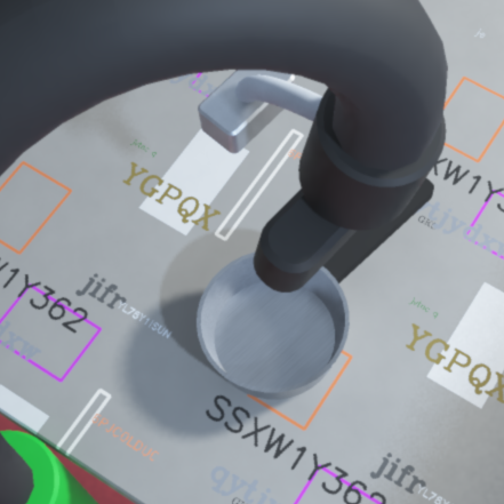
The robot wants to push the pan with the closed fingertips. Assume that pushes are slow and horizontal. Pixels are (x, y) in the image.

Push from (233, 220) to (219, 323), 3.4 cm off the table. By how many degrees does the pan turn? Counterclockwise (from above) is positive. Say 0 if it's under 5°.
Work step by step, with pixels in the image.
In the image, it goes mostly down.
The center of mass is at (283, 322). Projected to the push's height, it's at (282, 314).
The push's line passes left of the center of mass.
Pushing down, left of the center of mass, turns it counterclockwise.
Answer: 41
